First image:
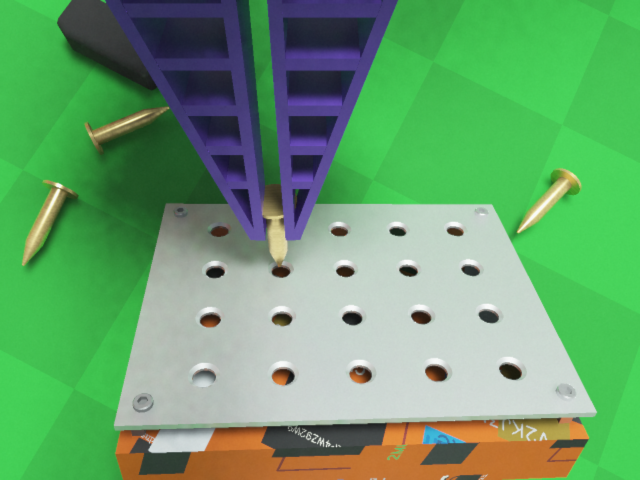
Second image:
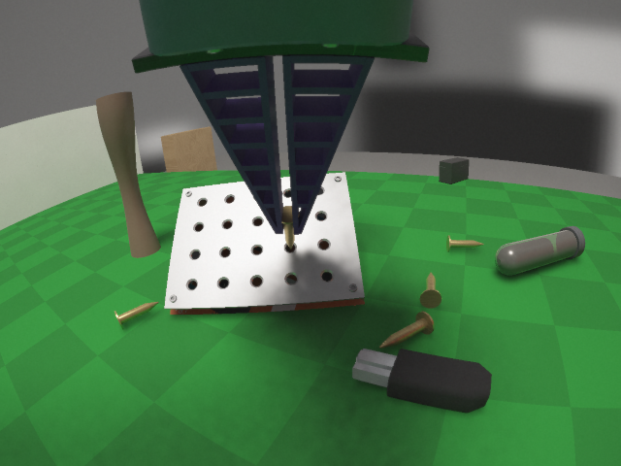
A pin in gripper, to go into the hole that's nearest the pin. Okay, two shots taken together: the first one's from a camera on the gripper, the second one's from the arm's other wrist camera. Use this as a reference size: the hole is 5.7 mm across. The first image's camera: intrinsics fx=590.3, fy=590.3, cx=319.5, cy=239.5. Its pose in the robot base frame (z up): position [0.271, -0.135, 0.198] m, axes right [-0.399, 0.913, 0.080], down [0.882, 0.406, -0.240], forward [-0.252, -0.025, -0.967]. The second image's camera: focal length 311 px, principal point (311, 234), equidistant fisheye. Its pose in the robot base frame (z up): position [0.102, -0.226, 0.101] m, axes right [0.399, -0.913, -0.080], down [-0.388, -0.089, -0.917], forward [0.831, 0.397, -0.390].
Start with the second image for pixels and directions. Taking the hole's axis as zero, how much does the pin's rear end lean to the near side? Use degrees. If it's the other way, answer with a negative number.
-10
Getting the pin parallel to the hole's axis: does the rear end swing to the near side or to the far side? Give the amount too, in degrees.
Near side, 10°
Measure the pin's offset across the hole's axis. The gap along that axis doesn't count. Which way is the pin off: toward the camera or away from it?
Toward the camera, 1 mm.
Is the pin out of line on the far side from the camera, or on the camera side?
On the camera side, 1 mm.
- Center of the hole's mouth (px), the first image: (280, 269)
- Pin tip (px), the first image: (279, 266)
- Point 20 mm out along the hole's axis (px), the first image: (281, 214)
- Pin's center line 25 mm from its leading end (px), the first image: (274, 207)
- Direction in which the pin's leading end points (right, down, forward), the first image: [0.00, 0.65, 0.76]
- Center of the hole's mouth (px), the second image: (290, 247)
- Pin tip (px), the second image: (290, 248)
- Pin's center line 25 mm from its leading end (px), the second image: (288, 217)
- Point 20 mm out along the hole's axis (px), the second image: (285, 229)
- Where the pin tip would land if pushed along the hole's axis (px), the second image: (290, 248)
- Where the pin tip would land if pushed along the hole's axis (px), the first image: (279, 266)
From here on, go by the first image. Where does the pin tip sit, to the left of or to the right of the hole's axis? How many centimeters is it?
0.0 cm
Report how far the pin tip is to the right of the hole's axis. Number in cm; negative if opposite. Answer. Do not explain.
0.0
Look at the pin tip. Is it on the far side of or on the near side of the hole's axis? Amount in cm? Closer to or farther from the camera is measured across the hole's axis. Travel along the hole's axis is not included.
Far side, 0.1 cm
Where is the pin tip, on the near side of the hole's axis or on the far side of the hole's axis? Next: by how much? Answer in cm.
Far side, 0.1 cm
